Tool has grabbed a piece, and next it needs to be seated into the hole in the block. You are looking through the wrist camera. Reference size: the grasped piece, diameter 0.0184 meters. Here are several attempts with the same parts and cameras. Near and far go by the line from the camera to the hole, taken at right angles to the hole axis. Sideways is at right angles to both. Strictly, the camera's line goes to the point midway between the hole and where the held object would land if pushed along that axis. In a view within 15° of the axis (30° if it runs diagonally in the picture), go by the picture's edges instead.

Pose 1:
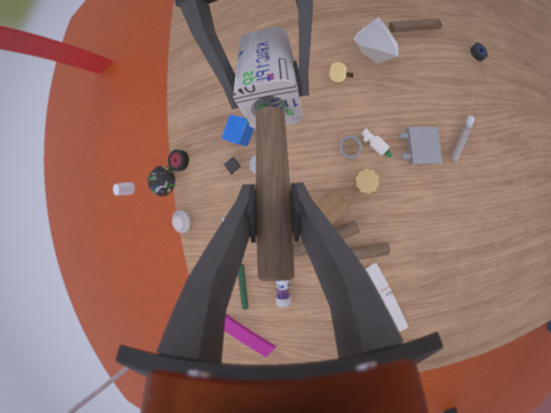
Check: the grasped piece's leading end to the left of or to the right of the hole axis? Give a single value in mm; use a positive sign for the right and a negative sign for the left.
0.0
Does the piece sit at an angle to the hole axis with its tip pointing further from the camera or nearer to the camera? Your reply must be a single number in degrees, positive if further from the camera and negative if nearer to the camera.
0
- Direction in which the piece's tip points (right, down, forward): [-0.03, -0.96, 0.27]

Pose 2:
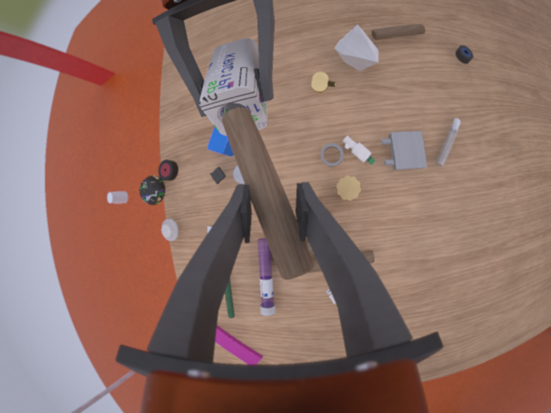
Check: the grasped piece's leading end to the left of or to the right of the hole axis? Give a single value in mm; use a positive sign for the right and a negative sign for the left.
0.8
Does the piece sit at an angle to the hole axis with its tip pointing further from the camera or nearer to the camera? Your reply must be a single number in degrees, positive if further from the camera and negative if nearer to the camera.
-5
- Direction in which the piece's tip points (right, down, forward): [-0.37, -0.91, 0.18]

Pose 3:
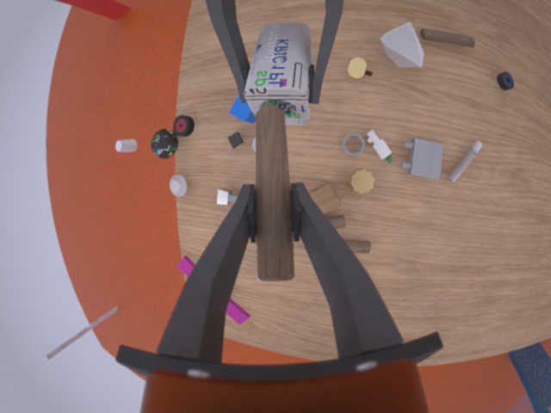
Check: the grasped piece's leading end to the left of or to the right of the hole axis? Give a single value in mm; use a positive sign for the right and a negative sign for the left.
-4.6
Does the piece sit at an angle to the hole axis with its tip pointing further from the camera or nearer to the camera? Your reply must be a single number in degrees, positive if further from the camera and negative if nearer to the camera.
9
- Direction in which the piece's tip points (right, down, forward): [-0.03, -0.96, 0.27]

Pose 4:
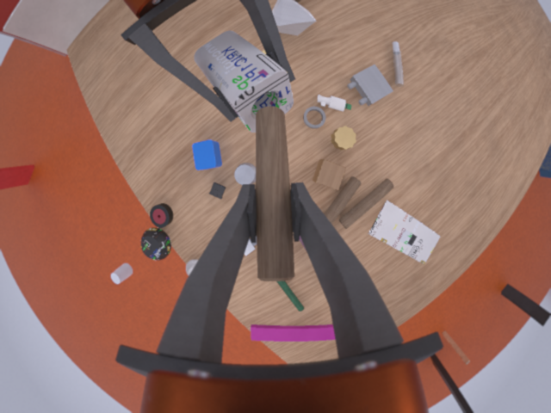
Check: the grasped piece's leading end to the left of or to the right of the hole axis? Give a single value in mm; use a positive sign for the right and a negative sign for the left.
-2.3
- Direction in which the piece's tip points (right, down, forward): [-0.03, -0.96, 0.27]
